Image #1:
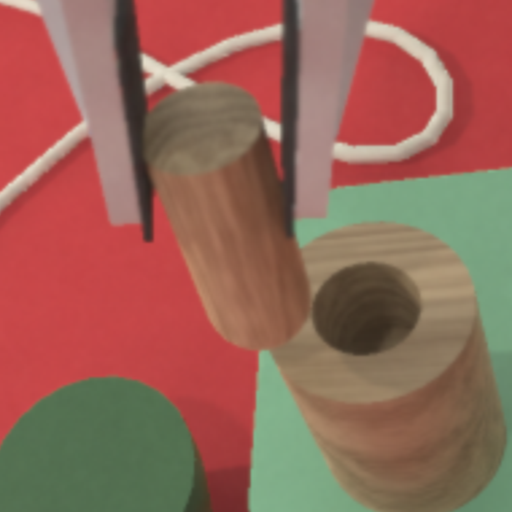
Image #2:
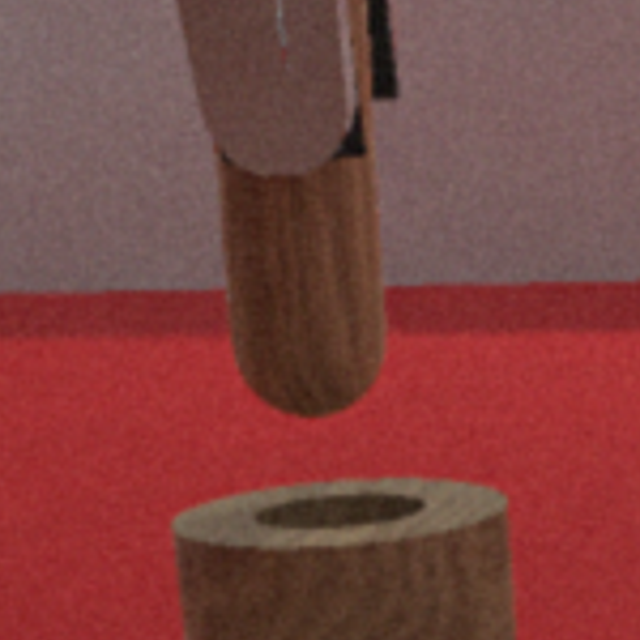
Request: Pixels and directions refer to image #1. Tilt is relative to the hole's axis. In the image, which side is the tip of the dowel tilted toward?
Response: Left
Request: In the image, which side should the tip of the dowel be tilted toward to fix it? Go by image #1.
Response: Right
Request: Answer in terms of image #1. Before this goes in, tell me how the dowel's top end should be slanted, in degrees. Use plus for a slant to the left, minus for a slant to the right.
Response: +4°
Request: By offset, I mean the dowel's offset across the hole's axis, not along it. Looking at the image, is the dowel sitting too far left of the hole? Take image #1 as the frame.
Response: Yes
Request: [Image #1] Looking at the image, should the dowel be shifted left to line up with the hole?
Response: No
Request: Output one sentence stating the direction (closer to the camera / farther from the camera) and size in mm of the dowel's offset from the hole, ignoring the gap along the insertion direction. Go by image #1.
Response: The dowel is 1 mm closer to the camera.
